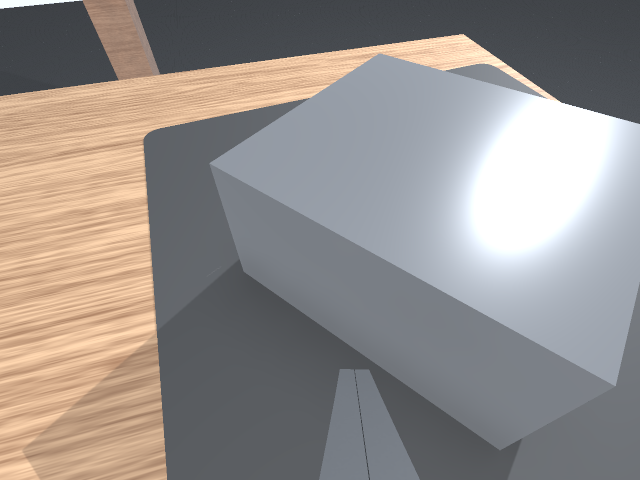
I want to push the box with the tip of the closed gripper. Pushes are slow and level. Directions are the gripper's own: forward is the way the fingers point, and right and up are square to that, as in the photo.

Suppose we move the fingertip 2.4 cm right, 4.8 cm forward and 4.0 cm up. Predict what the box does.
It slides along with almost no turn.

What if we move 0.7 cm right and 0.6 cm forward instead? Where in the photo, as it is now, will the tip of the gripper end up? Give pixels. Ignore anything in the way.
[375, 380]

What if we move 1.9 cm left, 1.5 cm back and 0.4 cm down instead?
[281, 439]
